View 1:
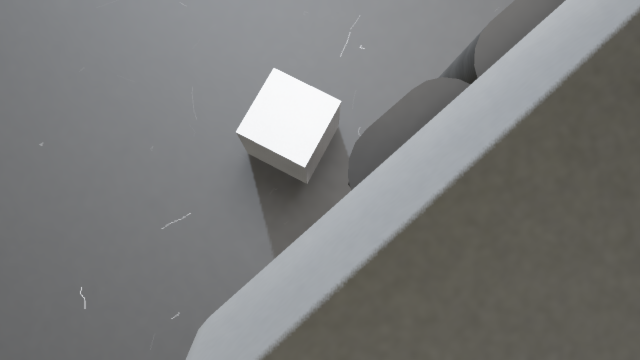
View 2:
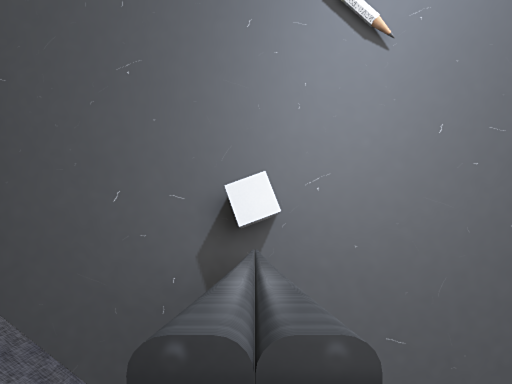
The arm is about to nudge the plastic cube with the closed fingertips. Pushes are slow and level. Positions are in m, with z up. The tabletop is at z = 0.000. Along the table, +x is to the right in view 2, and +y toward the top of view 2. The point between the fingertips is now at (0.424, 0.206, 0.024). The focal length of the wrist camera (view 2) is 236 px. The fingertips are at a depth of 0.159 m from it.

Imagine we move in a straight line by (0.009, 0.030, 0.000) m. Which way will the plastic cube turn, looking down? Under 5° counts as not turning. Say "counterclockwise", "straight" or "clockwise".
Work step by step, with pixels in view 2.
The push goes from (254, 257) to (267, 212).
In view 2, it goes mostly up.
The center of mass is at (252, 201).
The push's line passes right of the center of mass.
Pushing up, right of the center of mass, turns it counterclockwise.
Answer: counterclockwise

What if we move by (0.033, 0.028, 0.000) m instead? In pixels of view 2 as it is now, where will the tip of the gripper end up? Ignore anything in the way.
(302, 215)
